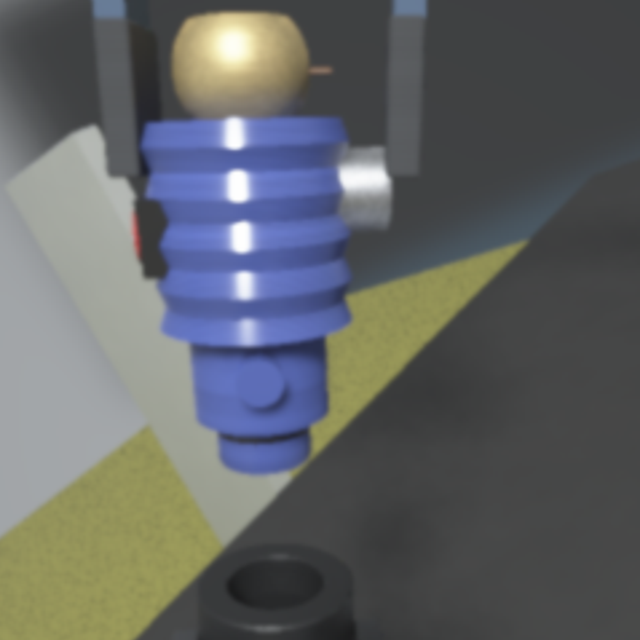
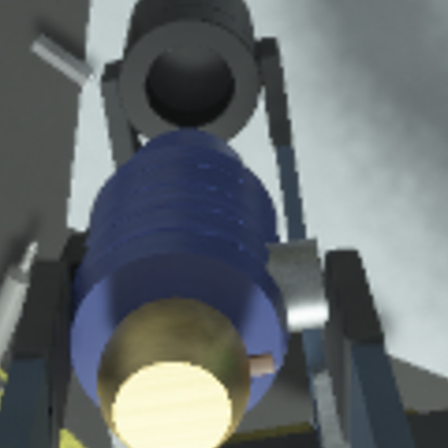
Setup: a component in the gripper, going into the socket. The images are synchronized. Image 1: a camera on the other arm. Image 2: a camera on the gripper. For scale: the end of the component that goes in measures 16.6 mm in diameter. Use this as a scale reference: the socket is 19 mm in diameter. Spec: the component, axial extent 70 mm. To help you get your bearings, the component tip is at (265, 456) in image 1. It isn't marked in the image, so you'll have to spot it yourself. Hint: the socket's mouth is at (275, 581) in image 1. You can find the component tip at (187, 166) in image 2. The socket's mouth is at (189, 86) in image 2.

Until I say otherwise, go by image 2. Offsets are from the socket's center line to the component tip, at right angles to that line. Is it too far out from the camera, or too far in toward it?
Too far out from the camera, 4.9 mm.

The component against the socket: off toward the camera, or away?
away
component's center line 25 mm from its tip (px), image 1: (257, 319)
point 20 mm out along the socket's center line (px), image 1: (271, 489)
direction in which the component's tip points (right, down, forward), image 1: [0.03, 0.94, 0.33]
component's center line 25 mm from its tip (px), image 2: (183, 233)
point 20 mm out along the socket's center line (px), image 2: (189, 124)
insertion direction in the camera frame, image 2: [-0.06, -0.26, 0.96]
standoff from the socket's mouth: 28.8 mm
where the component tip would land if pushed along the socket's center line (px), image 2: (189, 108)
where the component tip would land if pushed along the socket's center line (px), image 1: (271, 595)

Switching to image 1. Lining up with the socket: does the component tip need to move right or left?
right

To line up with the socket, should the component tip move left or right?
right
